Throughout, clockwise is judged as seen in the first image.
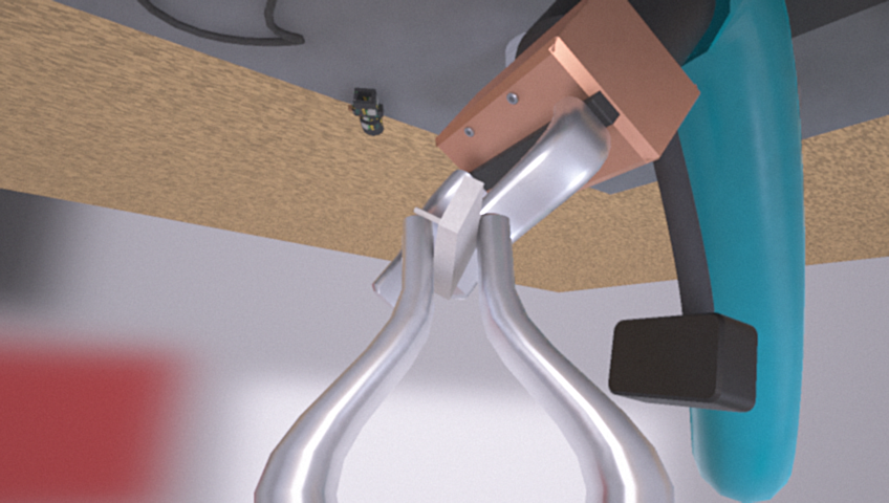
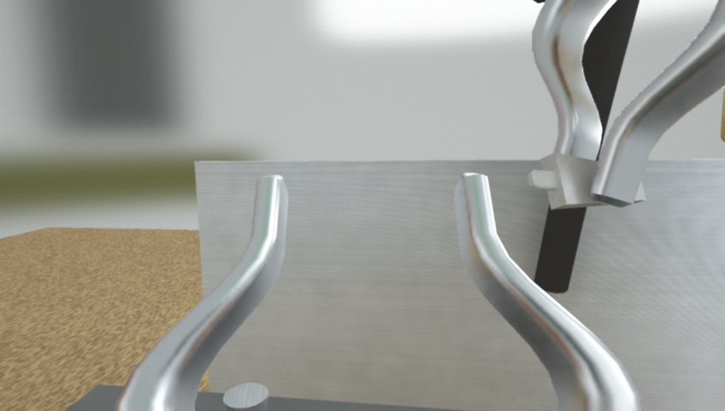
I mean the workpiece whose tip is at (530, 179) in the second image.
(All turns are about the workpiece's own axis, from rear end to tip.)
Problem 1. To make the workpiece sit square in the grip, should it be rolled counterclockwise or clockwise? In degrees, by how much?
Counterclockwise, 27°
